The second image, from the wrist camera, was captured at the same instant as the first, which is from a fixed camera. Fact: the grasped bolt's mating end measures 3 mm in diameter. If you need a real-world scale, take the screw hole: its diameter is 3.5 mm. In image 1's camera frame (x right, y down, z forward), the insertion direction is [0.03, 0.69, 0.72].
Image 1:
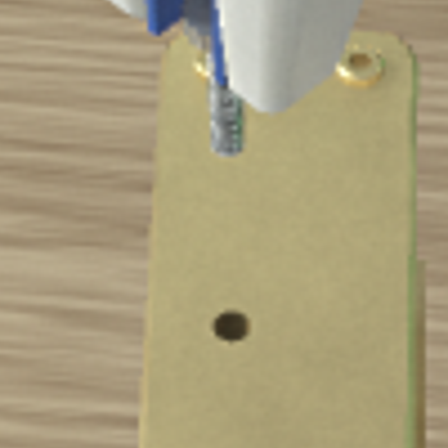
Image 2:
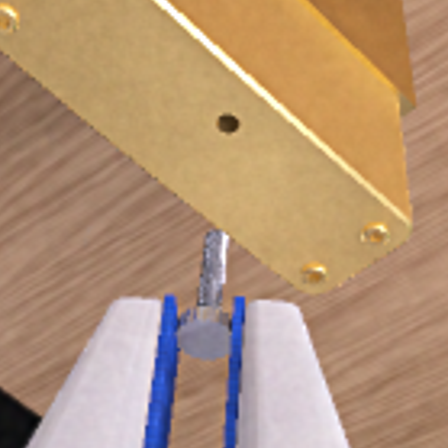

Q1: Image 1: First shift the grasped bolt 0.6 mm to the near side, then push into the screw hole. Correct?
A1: Yes. It's already straight, so go ahead.
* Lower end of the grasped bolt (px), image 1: (227, 145)
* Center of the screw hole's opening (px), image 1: (231, 326)
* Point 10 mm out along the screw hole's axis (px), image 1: (230, 256)
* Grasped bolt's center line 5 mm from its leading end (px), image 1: (226, 107)
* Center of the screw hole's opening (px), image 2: (228, 123)
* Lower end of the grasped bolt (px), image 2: (216, 237)
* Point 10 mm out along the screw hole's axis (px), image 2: (222, 165)
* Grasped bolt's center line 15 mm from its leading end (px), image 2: (207, 322)
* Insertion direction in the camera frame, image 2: [-0.05, -0.55, 0.83]
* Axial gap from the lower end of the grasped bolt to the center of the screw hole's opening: 24.6 mm
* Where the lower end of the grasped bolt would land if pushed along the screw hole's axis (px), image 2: (230, 126)
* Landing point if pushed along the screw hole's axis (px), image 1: (231, 321)
